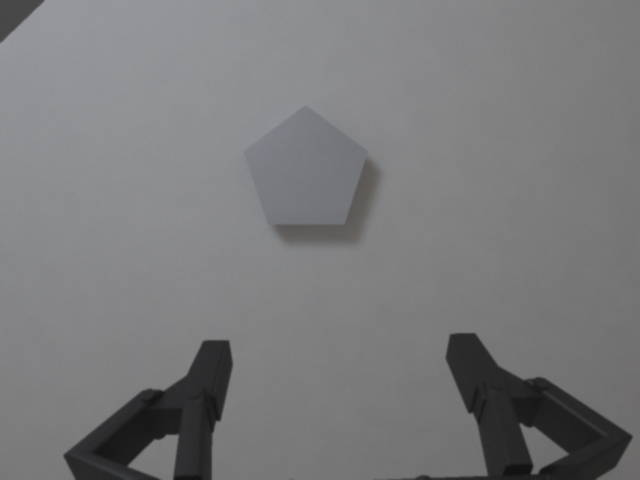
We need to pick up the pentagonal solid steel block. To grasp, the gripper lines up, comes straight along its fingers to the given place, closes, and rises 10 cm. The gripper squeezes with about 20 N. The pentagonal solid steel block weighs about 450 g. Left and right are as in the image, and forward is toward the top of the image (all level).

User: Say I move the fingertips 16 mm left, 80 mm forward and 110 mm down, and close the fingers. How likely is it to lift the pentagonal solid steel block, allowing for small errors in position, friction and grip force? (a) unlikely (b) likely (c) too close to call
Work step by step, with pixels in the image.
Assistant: Open fingertips: (239, 179) and (370, 176)
Their height above the table: 17 mm
Way in: clear.
Between the pads: nothing. They close 3 mm short of it.
Answer: a
